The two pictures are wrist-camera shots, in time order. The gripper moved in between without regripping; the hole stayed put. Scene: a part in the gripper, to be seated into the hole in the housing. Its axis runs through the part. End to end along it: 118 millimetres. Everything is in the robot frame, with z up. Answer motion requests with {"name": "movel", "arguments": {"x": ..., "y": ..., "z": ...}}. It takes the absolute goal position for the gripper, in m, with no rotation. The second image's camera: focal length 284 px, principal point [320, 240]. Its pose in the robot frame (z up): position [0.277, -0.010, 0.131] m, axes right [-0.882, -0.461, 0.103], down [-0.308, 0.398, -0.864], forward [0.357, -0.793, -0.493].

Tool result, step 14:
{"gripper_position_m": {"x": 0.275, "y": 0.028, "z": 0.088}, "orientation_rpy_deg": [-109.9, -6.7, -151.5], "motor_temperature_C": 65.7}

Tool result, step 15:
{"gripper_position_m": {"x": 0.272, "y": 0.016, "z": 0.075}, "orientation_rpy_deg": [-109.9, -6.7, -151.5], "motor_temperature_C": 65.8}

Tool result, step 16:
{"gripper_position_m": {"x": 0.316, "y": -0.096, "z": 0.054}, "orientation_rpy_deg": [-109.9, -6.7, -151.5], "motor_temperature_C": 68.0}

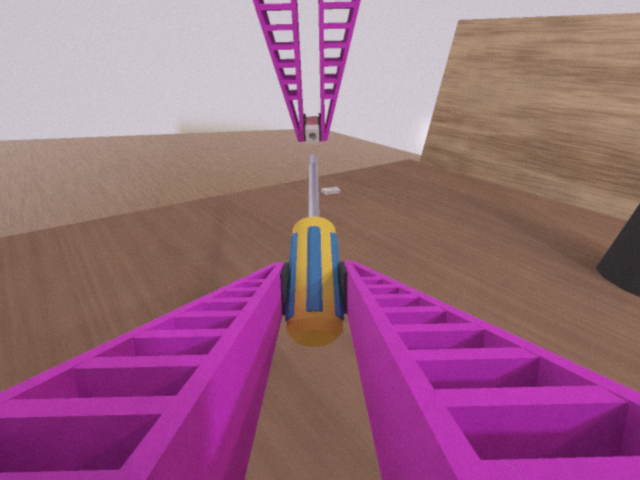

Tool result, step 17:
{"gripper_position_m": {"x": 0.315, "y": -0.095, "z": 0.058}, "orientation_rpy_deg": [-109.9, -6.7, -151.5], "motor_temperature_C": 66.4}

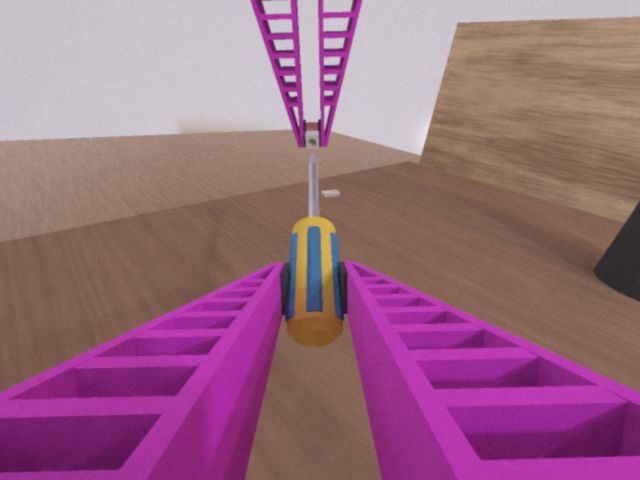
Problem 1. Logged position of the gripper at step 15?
{"x": 0.272, "y": 0.016, "z": 0.075}
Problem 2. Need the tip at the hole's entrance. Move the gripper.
{"name": "movel", "arguments": {"x": 0.329, "y": -0.118, "z": 0.062}}
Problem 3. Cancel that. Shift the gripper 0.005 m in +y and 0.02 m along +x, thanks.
{"name": "movel", "arguments": {"x": 0.335, "y": -0.090, "z": 0.058}}
